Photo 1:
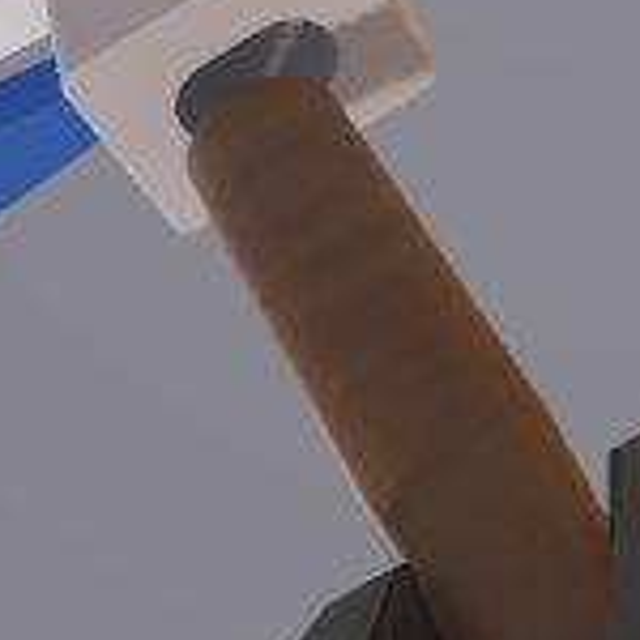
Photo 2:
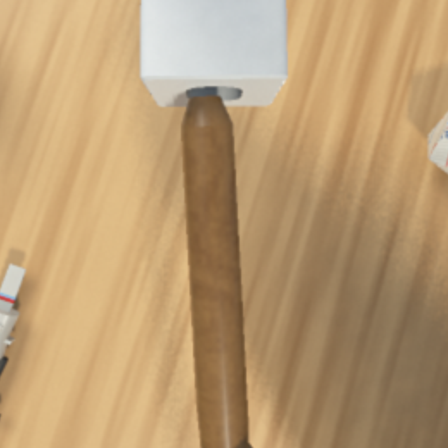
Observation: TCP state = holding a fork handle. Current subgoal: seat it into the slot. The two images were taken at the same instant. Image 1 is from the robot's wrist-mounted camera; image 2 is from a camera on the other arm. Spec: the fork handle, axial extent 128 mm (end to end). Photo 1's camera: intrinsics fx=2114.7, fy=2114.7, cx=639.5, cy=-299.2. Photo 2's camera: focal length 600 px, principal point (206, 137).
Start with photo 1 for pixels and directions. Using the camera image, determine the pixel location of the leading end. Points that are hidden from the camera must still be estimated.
(247, 111)
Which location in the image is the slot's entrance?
(258, 82)
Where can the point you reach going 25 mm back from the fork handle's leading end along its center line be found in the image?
(352, 287)
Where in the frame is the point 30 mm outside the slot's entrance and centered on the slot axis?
(346, 344)
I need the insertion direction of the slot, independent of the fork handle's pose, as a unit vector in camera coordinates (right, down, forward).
[-0.34, -0.41, 0.85]
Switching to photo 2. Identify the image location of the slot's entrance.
(214, 94)
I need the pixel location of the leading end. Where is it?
(204, 96)
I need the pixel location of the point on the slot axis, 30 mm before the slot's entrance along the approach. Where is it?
(216, 307)
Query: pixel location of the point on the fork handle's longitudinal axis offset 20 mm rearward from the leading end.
(212, 237)
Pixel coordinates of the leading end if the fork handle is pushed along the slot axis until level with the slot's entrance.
(204, 92)
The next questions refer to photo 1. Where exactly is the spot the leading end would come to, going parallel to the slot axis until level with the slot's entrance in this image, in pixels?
(245, 106)
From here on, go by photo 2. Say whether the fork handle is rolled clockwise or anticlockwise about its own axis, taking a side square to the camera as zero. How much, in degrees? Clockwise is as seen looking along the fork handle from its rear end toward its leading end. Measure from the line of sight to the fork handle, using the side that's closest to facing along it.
Clockwise, 6°
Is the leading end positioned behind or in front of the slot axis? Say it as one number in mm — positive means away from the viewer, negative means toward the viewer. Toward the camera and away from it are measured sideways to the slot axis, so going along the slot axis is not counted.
-2
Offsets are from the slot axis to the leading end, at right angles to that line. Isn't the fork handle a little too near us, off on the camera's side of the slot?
Yes
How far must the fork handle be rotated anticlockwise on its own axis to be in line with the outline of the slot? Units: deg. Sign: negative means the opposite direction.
+7
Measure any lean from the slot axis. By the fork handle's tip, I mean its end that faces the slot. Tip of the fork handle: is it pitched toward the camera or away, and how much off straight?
Toward, 8°
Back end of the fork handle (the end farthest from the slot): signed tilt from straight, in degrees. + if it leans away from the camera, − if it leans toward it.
8°
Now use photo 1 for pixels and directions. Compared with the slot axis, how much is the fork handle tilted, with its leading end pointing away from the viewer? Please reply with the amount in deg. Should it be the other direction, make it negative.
+5
